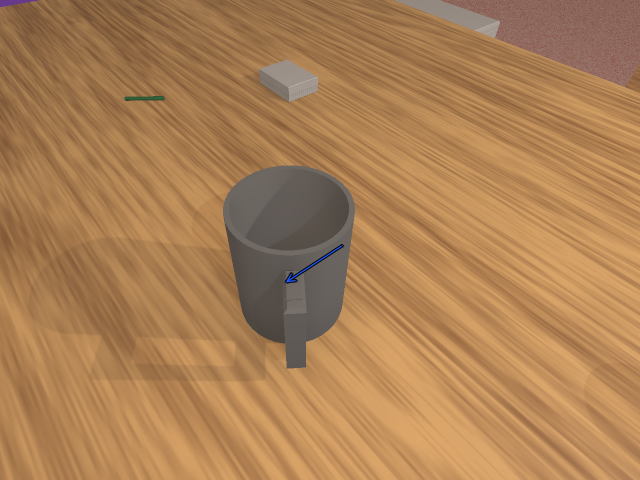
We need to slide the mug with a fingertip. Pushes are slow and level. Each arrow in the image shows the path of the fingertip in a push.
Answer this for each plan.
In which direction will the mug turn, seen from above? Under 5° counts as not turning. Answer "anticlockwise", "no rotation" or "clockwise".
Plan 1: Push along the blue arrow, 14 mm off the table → anticlockwise
